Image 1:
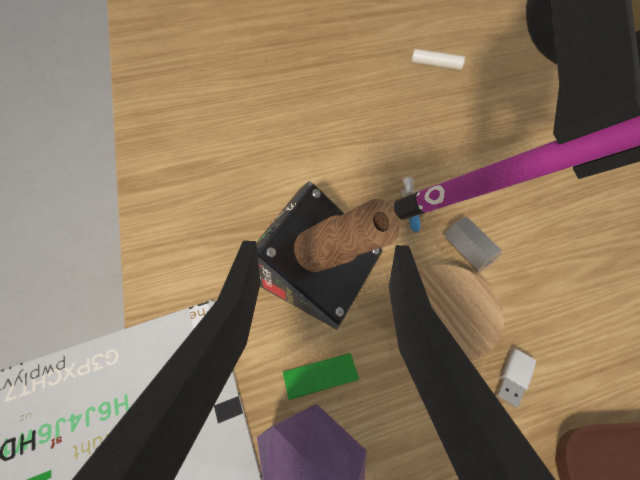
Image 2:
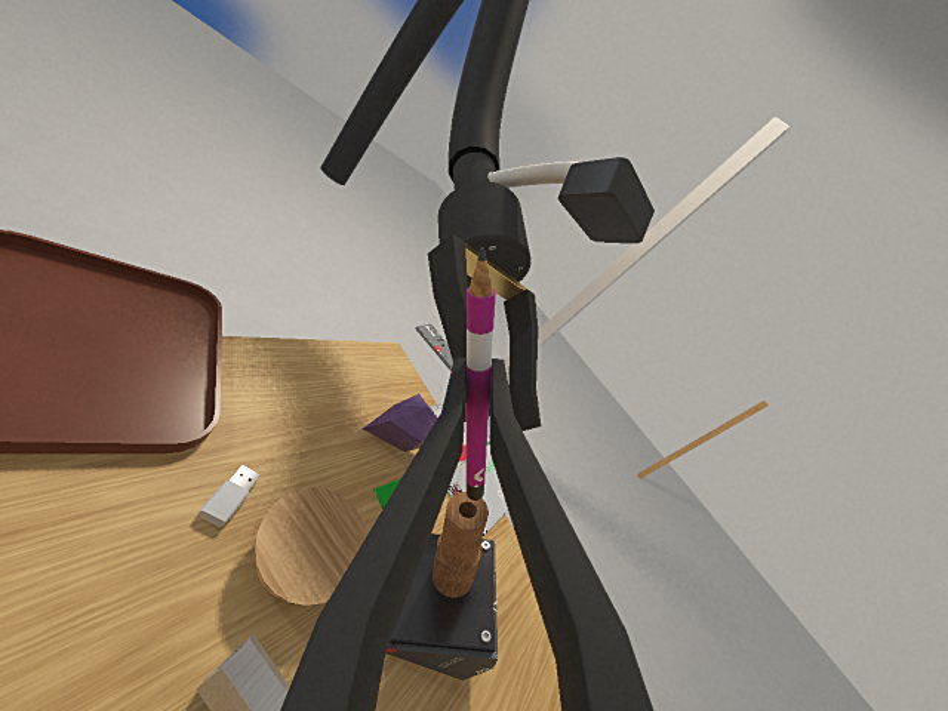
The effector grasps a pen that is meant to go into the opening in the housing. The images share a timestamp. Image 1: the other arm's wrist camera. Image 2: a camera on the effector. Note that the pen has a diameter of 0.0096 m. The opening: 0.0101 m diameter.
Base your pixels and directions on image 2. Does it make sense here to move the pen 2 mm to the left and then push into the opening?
No. Tilt the pen's rear end 6° to the right and 7° away from the viewer, pivoting on its leading end. Then make that move, and push it straight in.
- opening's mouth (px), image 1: (381, 221)
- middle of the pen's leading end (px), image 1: (399, 209)
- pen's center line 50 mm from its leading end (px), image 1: (510, 171)
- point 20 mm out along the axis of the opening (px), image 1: (409, 209)
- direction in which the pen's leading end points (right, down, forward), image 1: [-0.62, 0.21, 0.75]
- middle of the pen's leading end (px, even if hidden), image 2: (475, 493)
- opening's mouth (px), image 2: (467, 509)
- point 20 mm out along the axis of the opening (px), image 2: (472, 486)
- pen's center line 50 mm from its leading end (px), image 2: (477, 429)
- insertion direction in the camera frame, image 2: [-0.15, 0.84, 0.52]
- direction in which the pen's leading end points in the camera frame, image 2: [-0.01, 0.80, 0.60]
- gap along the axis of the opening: 15 mm
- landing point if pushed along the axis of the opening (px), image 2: (471, 510)
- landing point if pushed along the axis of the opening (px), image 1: (378, 218)
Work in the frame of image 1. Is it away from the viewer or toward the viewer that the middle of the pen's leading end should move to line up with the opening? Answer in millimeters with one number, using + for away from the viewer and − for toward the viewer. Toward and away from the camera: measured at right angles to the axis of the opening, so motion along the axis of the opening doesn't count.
+1
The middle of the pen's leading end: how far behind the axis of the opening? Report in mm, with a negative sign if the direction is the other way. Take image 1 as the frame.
-1
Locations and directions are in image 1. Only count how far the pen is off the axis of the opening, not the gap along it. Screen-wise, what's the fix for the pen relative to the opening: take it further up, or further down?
Take it further down on the screen.
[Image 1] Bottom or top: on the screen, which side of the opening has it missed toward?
top
